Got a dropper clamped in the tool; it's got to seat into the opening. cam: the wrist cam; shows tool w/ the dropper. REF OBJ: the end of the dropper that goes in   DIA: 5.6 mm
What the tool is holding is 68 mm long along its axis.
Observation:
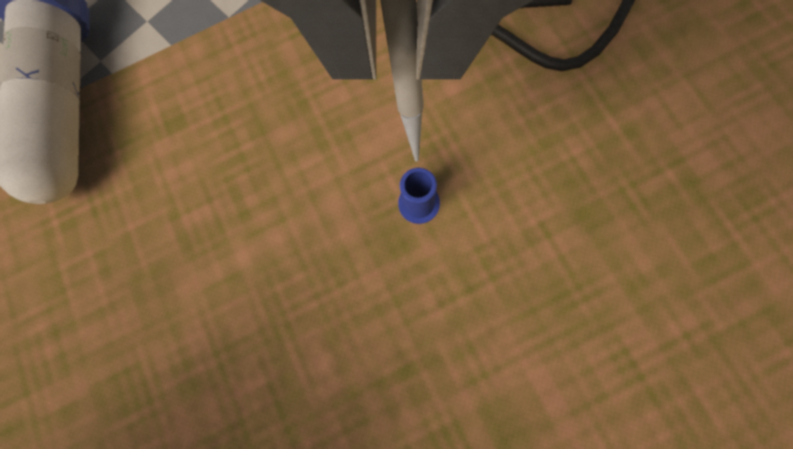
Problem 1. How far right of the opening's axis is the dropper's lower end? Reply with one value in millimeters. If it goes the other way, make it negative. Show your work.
Tip at (416, 159), opening at (418, 184)
Gap along the axis ≈ 19.4 mm
Pushed straight in, it lands at (417, 180)
Its miss has a component of 0.0 px right
Scale that way ≈ 2.99 px/mm
Offset = 0.0 / 2.99 = 0.0 mm
=> 0.0
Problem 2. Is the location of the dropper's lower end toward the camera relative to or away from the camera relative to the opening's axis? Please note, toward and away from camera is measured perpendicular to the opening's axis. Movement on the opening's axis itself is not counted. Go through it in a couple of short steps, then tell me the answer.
Tip at (416, 159), opening at (418, 184)
Gap along the axis ≈ 19.4 mm
Pushed straight in, it lands at (417, 180)
Its miss has a component of 4.0 px away from the camera
Scale that way ≈ 2.85 px/mm
Offset = 4.0 / 2.85 = 1.4 mm
=> Away
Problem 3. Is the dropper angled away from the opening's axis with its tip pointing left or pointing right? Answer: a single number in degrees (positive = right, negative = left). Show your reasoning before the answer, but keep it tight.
Tip at (416, 159)
50 mm back along its center line: (399, 7)
If it were straight, that would be at (411, 51)
The difference has a component of 10.4 px left
At about 5.85 px/mm, that's 10.4 / 5.85 = 1.8 mm
Its top leans asin(1.8 / 50) = 2° that way, so its tip points right
=> +2
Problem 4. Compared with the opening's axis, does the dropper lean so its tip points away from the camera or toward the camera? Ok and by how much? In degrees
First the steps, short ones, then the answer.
If it were straight, the dropper would be seen about 21° from end-on
It's seen about 32° from end-on
Its top leans 32 - 21 = 11° away from the camera, so its tip points toward the camera
=> Toward, 11°
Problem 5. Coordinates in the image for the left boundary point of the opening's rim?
(404, 185)
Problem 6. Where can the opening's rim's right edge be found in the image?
(432, 183)
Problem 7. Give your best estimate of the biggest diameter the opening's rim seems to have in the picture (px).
28 px
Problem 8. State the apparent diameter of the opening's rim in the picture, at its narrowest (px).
26 px
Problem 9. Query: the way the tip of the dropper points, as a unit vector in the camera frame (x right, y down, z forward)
[0.11, 0.38, 0.92]
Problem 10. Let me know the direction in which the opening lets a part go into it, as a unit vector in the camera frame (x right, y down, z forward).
[0.07, 0.21, 0.98]
